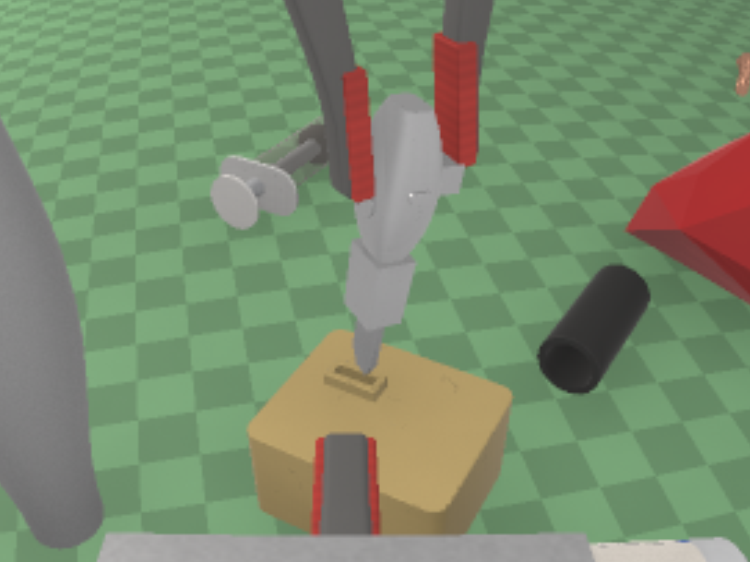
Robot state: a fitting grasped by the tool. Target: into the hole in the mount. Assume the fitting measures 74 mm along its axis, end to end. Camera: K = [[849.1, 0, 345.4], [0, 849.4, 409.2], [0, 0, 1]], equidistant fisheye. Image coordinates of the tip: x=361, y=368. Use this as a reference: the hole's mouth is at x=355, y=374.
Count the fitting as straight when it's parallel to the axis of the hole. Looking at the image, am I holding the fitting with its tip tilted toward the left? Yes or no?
Yes

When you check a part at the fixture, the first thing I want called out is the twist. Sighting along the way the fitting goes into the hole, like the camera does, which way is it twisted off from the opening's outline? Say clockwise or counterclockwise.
clockwise
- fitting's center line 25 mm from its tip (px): x=376, y=291
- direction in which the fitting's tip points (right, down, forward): [-0.12, 0.71, 0.69]
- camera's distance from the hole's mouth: 21.9 cm
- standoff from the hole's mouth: 1.1 mm
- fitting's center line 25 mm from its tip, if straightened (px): x=361, y=291
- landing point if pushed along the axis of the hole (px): x=362, y=371
